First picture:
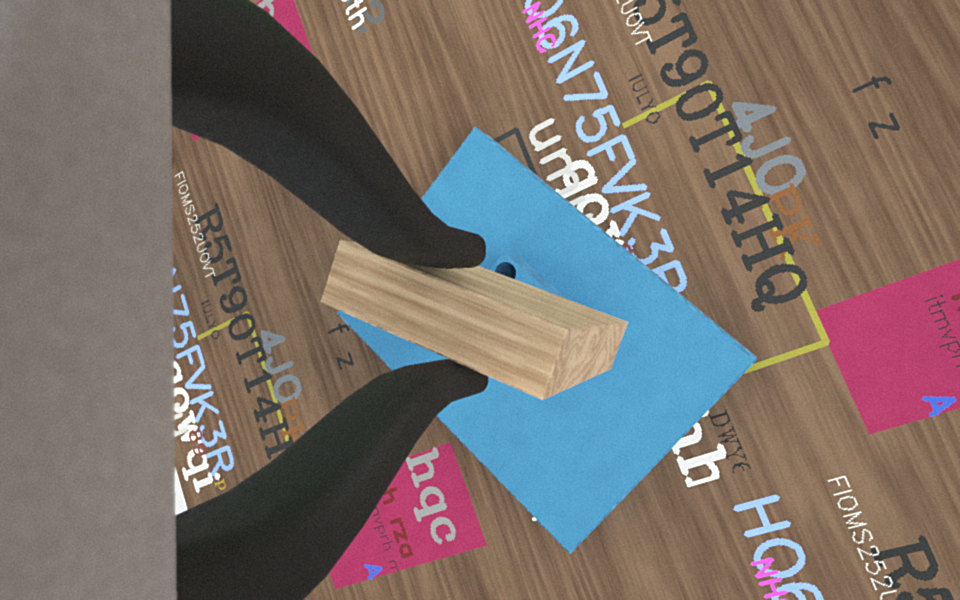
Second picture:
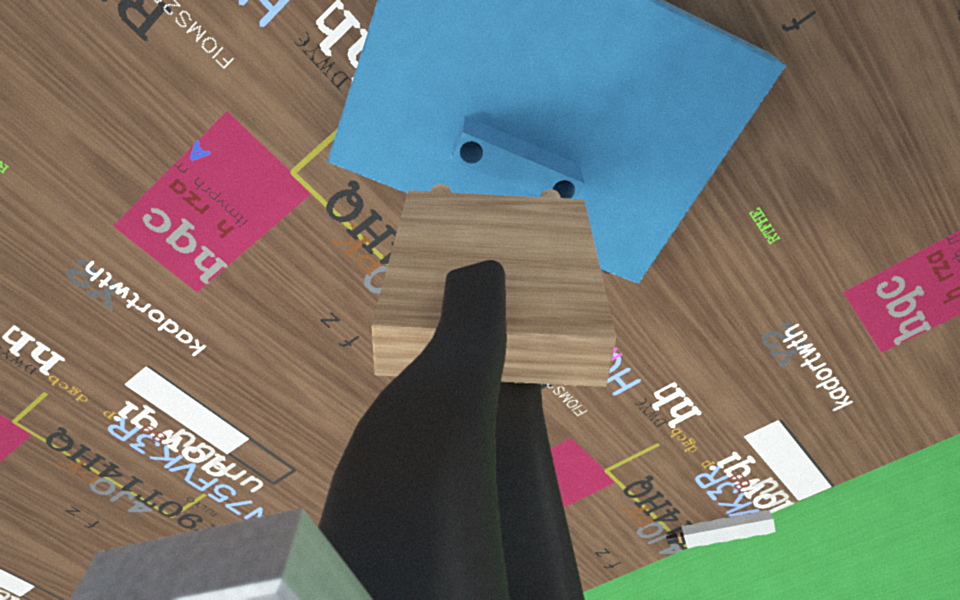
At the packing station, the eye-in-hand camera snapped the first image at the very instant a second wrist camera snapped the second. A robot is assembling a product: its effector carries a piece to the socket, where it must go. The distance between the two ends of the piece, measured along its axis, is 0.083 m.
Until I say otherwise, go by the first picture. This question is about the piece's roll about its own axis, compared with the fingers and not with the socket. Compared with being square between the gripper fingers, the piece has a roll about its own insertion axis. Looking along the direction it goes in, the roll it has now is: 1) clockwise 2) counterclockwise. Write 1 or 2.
1

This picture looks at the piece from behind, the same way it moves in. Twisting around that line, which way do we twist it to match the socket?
Clockwise.

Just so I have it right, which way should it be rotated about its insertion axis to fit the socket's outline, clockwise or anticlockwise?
Clockwise

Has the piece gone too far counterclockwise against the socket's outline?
Yes

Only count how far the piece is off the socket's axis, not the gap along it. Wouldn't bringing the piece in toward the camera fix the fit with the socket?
No

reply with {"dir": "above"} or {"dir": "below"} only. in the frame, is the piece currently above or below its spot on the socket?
{"dir": "below"}

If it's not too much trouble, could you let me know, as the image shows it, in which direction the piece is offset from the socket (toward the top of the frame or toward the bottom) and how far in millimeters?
Toward the bottom of the frame, 2.1 mm
